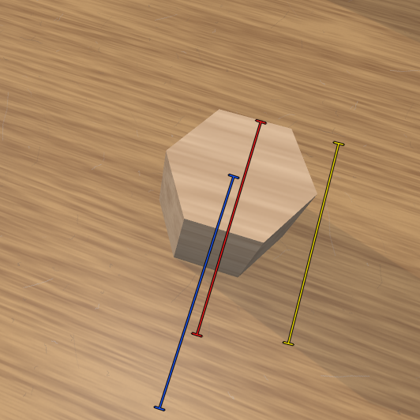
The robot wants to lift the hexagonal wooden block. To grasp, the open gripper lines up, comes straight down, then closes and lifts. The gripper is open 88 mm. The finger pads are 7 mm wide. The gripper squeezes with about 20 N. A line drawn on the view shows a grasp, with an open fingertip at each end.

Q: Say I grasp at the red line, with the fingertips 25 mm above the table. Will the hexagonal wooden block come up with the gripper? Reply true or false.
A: true
